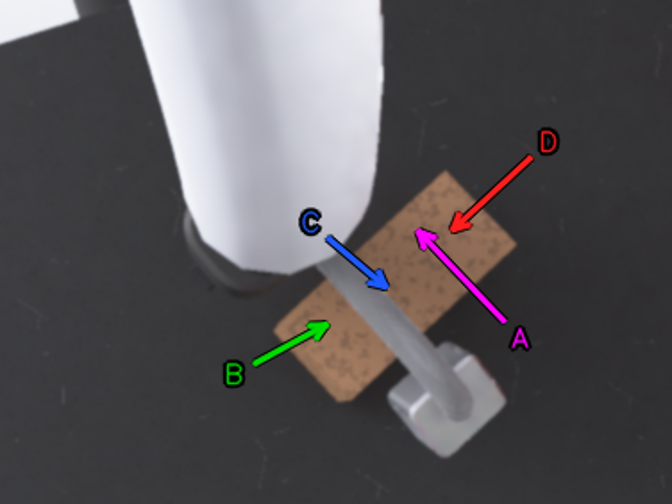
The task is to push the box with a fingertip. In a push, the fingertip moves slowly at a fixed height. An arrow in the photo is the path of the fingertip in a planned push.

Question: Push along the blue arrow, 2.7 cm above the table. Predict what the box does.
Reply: It slides along with almost no turn.
